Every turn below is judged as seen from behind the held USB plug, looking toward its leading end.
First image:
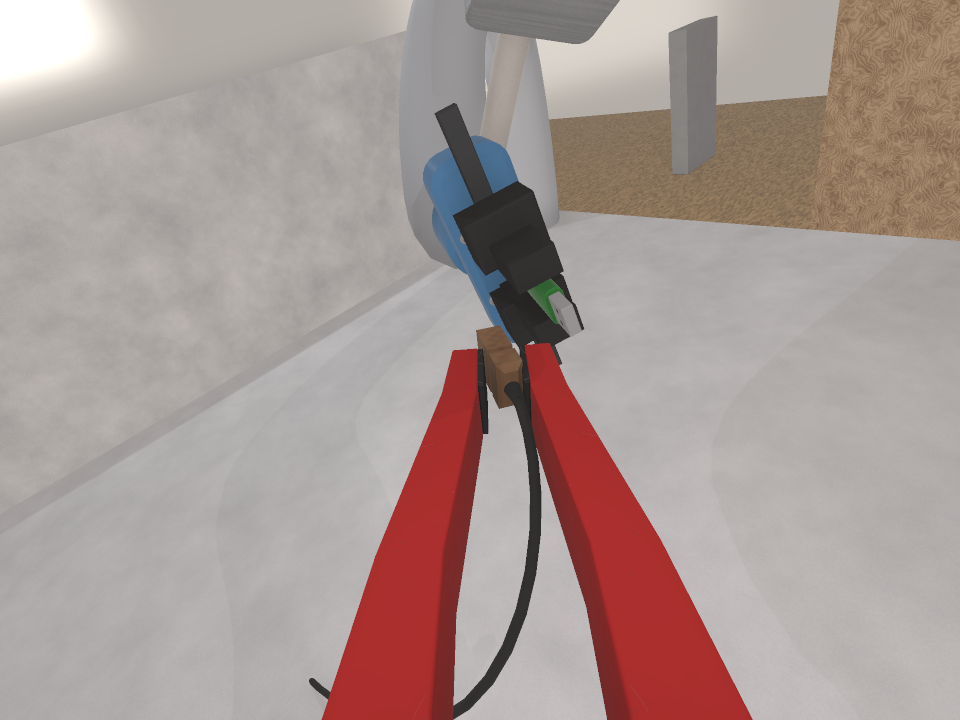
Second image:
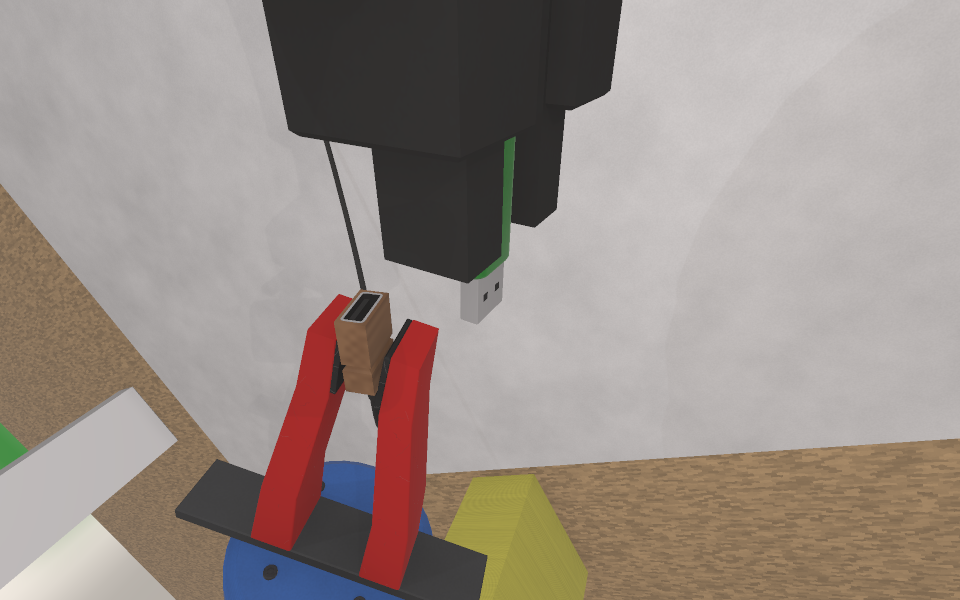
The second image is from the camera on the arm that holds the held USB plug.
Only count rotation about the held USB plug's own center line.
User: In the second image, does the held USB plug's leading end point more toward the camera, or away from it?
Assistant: Away
